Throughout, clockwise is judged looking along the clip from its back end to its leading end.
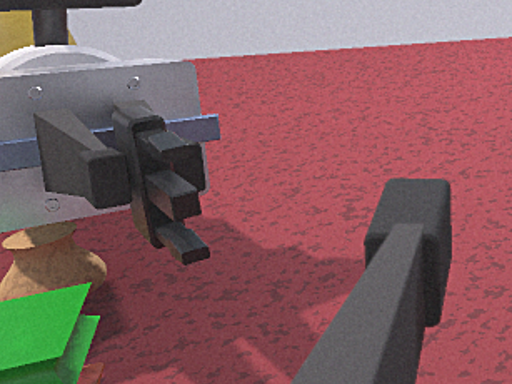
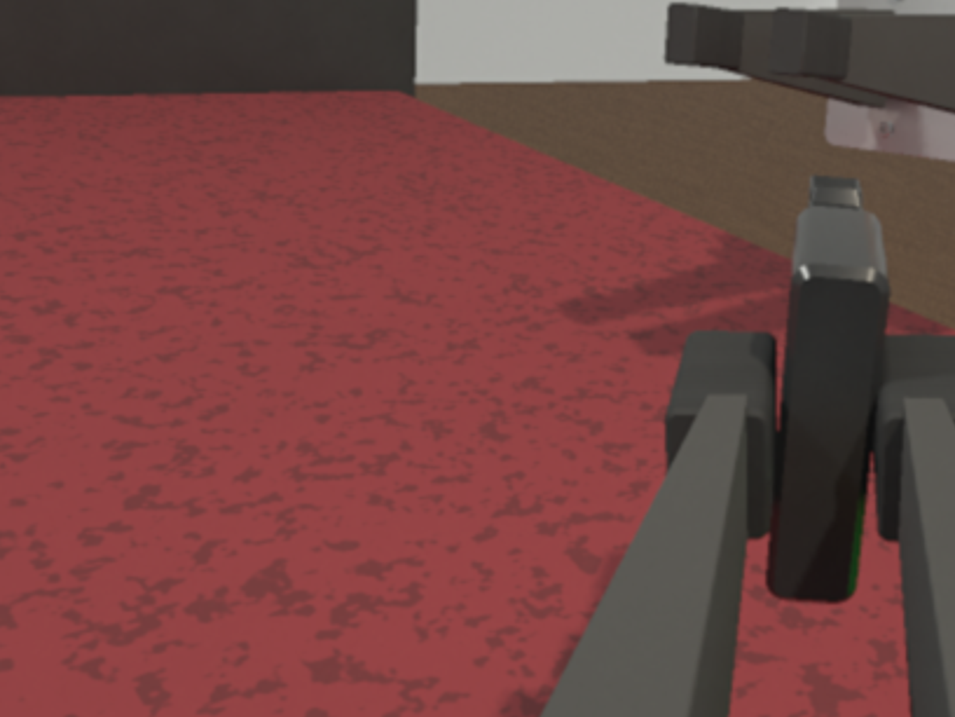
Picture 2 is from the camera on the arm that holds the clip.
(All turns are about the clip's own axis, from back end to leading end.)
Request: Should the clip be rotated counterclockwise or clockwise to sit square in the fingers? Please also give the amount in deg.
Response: counterclockwise, 4°

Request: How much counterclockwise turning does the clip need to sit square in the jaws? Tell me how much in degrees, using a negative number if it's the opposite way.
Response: 4
